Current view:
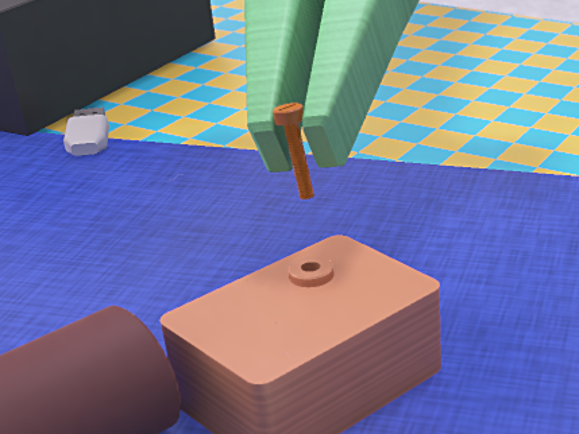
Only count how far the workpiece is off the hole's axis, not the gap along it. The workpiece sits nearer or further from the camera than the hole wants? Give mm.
Further, 3.7 mm.
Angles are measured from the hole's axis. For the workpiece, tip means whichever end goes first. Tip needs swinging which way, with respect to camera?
Away from the camera.
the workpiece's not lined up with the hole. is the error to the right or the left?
to the right
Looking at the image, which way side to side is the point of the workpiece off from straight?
Right
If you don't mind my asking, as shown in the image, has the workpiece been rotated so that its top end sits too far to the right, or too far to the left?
Its top end sits 6.4° too far to the left.
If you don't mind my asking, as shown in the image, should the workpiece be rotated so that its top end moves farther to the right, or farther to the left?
Its top end should move 6.4° farther to the right.
